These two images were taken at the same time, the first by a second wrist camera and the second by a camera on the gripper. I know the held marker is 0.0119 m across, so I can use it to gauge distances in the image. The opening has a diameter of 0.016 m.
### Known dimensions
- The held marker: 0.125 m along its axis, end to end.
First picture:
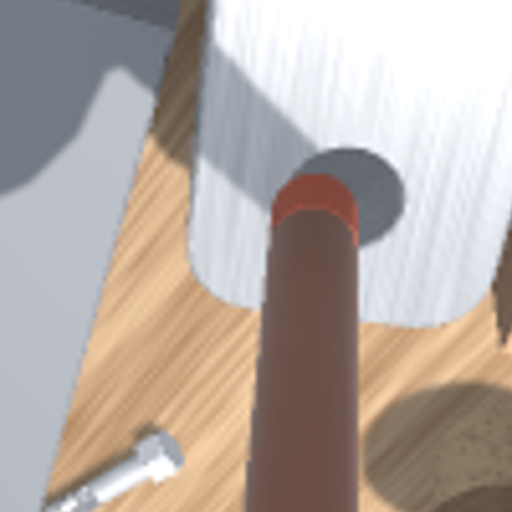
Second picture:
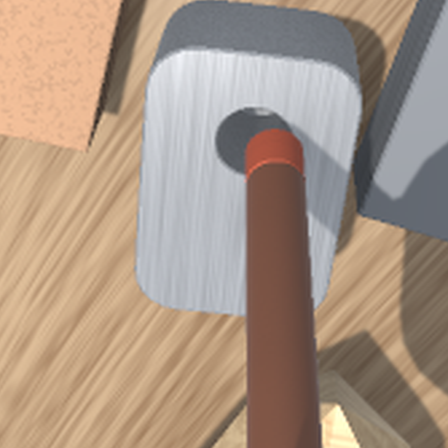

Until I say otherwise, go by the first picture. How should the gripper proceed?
Tilt the held marker's back end 10° further from the camera, pivoting on its leading end. Shift the held marker 4.2 mm to the right. Then guide it straight in.
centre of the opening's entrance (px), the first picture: (344, 201)
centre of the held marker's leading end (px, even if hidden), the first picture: (314, 211)
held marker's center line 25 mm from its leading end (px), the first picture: (310, 292)
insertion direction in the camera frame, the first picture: [0.00, -0.74, 0.67]
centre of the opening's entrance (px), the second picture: (254, 143)
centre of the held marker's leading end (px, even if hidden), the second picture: (274, 149)
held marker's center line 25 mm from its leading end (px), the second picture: (277, 225)
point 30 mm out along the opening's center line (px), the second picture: (248, 211)
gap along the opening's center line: 2.9 mm
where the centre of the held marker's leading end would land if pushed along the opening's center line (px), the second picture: (274, 143)
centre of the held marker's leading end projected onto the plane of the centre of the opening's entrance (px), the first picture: (314, 199)
